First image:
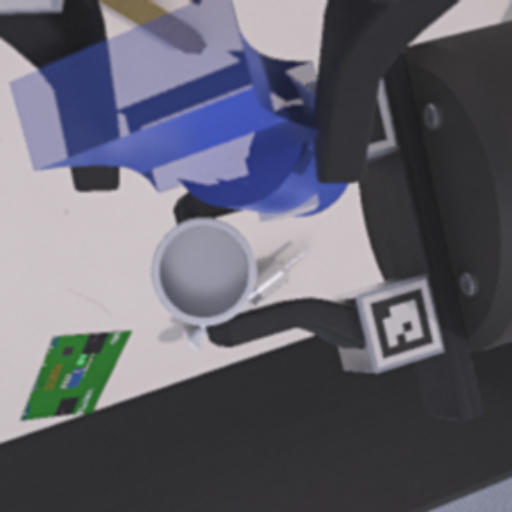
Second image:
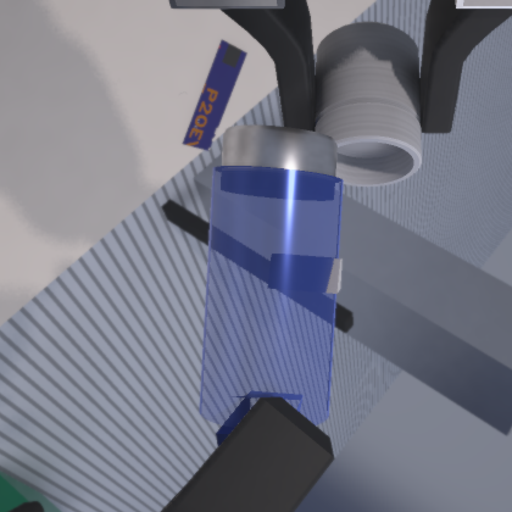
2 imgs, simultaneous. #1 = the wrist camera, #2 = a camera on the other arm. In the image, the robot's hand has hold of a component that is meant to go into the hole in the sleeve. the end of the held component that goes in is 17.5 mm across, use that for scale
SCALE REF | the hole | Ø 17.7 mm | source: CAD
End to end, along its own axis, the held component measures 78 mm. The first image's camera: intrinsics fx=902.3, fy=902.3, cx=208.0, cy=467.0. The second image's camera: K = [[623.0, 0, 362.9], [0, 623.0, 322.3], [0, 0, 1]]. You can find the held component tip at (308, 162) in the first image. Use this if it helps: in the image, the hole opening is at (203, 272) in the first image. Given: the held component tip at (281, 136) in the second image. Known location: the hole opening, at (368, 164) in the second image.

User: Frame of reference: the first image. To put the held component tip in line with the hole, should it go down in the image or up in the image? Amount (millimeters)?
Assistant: Down, 19.6 mm
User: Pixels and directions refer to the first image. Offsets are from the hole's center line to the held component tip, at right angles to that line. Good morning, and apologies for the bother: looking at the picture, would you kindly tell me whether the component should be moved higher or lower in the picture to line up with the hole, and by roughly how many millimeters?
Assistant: Lower, by 19.6 mm
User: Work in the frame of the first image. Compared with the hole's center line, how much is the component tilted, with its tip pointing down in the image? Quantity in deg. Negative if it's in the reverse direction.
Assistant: -1
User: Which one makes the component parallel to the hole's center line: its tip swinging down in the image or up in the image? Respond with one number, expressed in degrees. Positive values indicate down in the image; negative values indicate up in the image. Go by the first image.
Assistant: 1
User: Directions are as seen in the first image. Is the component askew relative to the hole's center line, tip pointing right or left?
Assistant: Right
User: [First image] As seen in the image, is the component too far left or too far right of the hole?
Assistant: Too far right
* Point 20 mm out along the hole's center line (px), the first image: (203, 271)
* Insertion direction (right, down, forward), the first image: [0.00, -0.21, 0.98]
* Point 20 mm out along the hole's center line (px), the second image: (368, 263)
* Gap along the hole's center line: 7.1 mm
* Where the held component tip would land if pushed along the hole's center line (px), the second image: (282, 94)
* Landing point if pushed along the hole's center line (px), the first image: (304, 167)
